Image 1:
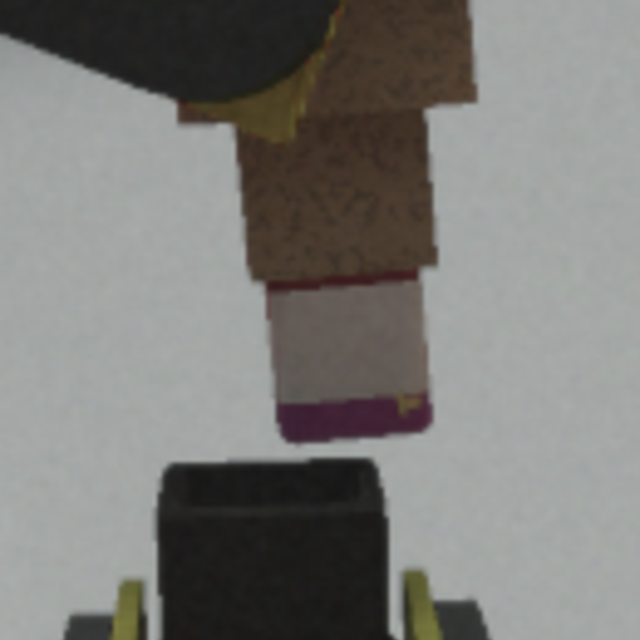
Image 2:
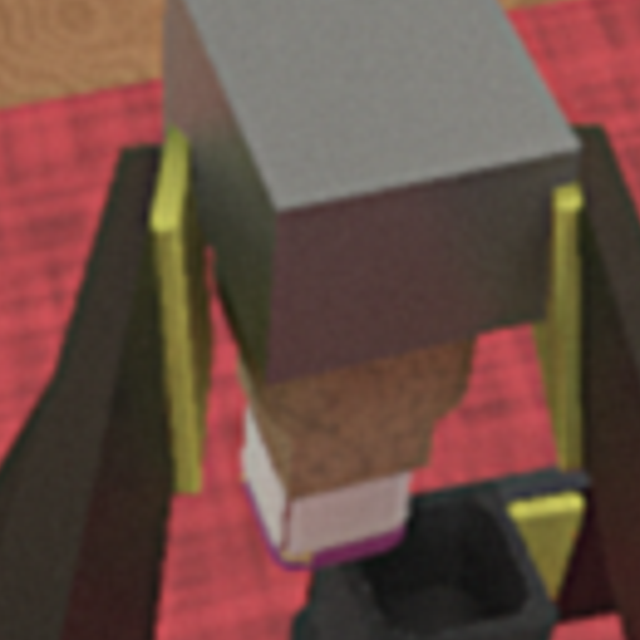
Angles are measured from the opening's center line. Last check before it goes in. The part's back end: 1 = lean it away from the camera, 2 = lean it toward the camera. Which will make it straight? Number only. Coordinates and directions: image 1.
2

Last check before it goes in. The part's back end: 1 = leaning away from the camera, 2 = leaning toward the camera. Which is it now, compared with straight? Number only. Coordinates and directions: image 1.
1

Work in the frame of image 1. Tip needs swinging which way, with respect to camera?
Away from the camera.

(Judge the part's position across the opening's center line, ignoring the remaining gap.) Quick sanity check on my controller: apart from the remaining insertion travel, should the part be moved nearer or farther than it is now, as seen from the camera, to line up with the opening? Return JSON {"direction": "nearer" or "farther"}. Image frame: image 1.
{"direction": "nearer"}

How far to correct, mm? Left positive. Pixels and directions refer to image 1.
6 mm

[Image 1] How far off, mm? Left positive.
-6 mm

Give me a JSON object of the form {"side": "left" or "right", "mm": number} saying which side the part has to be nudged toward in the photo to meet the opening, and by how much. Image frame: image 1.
{"side": "left", "mm": 6}

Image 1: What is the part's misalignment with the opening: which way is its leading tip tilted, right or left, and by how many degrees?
Right, 4 degrees

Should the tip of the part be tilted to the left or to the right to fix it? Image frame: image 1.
The tip should be tilted to the left.

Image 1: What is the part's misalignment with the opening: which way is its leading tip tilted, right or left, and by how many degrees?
Right, 4 degrees
